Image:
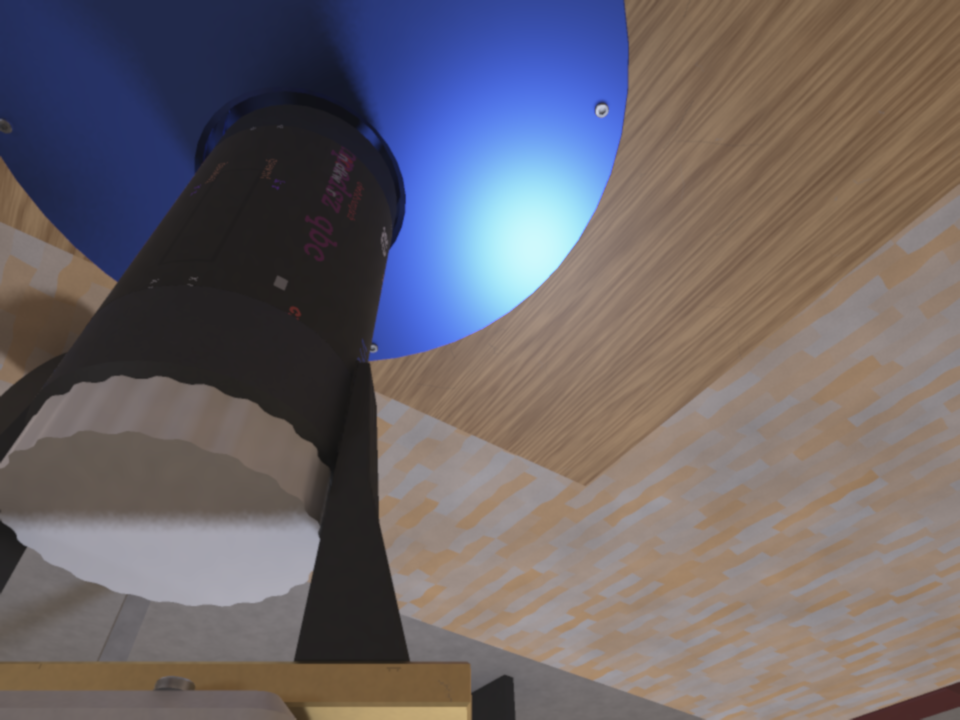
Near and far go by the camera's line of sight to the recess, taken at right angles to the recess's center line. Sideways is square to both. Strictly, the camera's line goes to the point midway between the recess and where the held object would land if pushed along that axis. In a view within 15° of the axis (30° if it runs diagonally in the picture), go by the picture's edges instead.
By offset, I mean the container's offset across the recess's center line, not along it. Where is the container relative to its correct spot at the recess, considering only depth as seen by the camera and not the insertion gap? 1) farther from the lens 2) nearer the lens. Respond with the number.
2
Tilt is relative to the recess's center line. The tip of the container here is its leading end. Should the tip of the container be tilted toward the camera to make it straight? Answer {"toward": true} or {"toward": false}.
{"toward": false}
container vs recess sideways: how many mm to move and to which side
1 mm, left
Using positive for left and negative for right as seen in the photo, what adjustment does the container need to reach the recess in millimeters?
+1 mm
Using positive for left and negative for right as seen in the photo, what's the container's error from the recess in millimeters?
-1 mm
